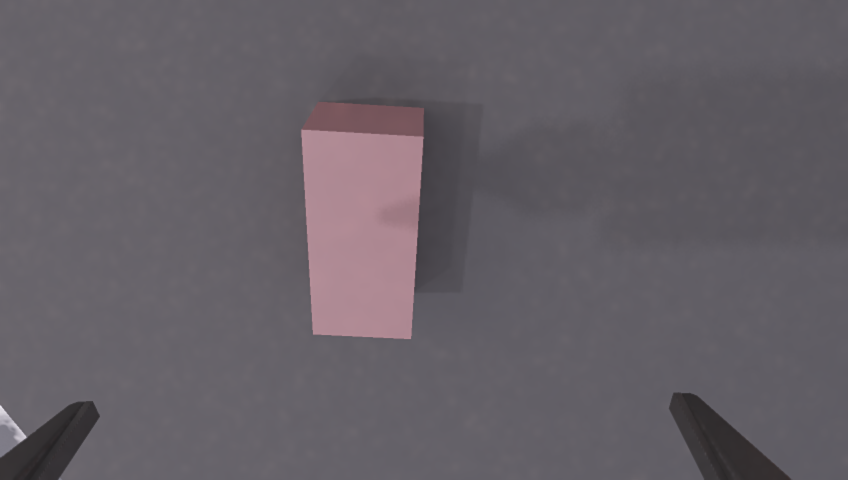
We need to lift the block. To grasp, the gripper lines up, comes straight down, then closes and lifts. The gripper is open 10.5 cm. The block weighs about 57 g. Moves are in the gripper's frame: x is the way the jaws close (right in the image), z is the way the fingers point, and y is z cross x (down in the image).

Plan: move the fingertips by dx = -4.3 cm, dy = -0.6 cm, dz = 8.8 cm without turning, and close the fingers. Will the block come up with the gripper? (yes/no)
yes

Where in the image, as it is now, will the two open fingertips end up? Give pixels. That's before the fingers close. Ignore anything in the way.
(104, 185) and (431, 178)

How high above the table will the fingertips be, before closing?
1.0 cm

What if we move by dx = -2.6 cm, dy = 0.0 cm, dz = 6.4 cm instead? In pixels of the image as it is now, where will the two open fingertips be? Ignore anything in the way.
(126, 236) and (491, 229)

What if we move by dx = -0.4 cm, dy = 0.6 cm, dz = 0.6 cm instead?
(105, 404) and (632, 396)

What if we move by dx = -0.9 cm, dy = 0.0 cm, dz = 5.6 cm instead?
(173, 249) and (556, 242)

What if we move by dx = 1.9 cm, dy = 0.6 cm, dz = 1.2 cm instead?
(229, 383) and (735, 375)

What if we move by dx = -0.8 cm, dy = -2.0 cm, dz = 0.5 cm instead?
(27, 303) and (632, 292)

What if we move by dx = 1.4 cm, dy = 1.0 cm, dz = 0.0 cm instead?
(187, 441) and (736, 434)
